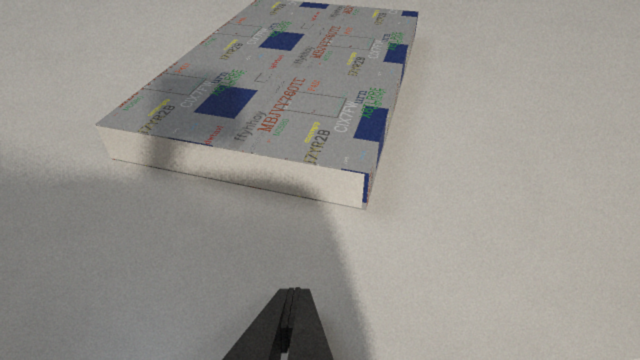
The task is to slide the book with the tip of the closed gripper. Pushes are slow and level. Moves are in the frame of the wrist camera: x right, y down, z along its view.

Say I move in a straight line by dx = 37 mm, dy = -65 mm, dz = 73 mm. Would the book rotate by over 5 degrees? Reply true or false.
true

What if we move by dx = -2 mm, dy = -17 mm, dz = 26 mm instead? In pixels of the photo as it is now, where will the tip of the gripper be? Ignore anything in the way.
(293, 237)

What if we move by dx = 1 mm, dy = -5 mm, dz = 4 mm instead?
(298, 279)
